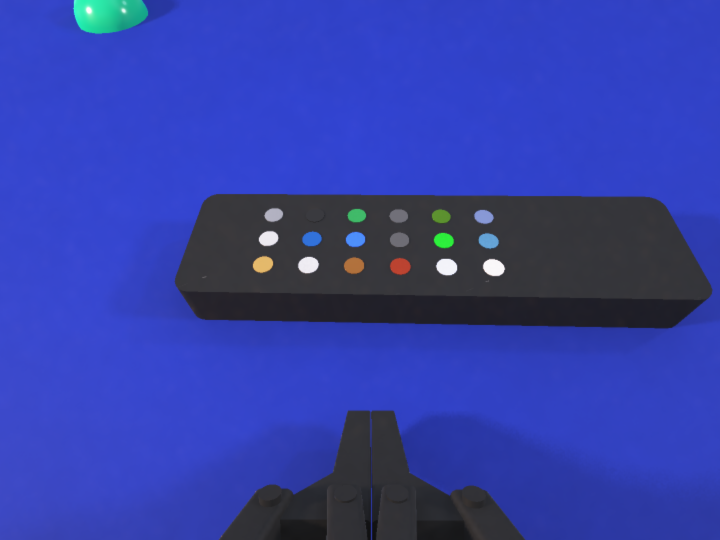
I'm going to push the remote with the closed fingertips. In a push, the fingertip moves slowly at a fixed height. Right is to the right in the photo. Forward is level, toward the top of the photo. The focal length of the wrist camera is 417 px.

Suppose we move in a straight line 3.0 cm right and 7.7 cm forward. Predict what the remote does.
It slides along with almost no turn.

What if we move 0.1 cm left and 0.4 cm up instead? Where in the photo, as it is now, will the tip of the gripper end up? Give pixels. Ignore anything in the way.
[366, 428]

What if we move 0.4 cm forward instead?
[370, 418]
